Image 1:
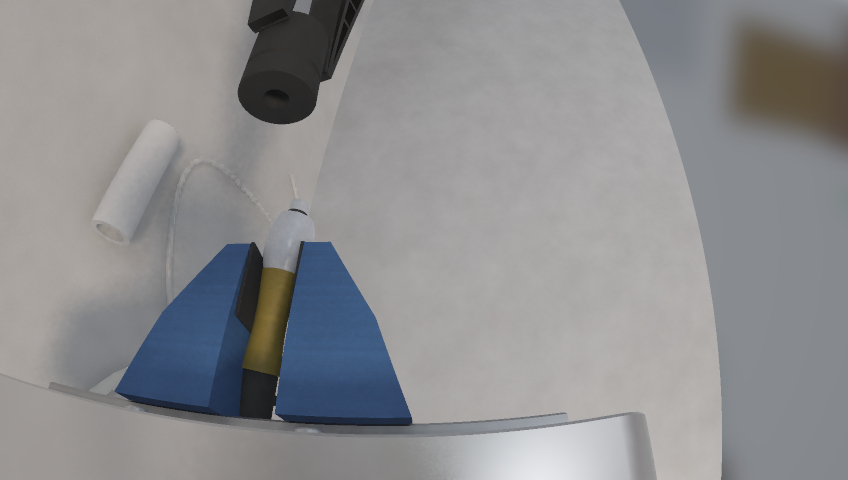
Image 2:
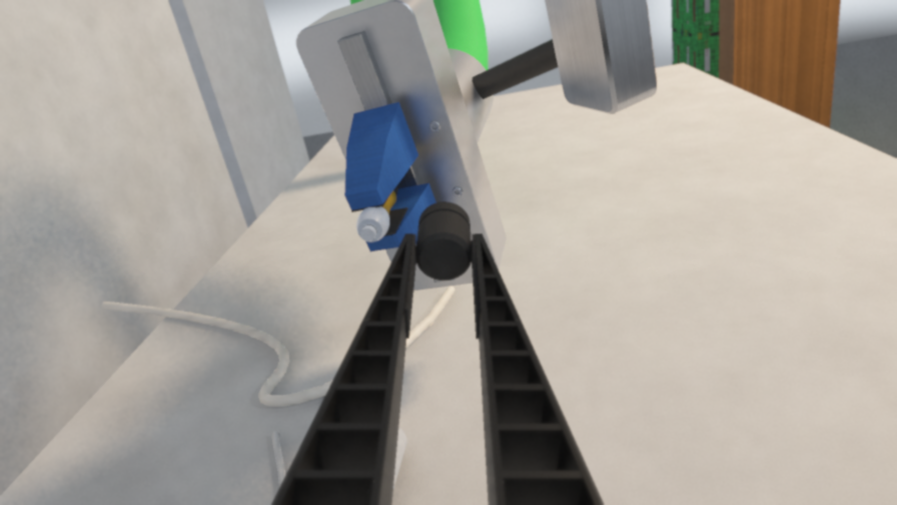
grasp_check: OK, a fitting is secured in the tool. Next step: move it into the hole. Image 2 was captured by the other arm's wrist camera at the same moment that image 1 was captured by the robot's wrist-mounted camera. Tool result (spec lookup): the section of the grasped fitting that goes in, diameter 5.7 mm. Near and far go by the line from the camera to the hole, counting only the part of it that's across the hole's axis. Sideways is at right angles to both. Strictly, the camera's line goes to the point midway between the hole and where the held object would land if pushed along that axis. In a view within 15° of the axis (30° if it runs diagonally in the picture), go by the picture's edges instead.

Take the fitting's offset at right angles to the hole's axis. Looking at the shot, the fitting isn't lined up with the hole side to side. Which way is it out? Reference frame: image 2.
Left

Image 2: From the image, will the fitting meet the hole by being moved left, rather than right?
No

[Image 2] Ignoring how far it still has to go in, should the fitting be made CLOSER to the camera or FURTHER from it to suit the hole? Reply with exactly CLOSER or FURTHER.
CLOSER

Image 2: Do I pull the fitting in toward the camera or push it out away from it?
Pull it in toward the camera, 14.6 mm.

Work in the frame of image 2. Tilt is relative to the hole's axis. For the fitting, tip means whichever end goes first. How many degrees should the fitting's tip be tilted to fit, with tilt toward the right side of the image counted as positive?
3°

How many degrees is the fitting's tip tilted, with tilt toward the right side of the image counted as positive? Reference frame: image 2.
-3°

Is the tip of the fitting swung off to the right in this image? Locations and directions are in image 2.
No.

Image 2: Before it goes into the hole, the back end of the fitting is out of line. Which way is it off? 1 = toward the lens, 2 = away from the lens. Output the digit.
2

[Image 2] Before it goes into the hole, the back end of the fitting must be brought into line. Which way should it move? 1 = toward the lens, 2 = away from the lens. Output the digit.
1
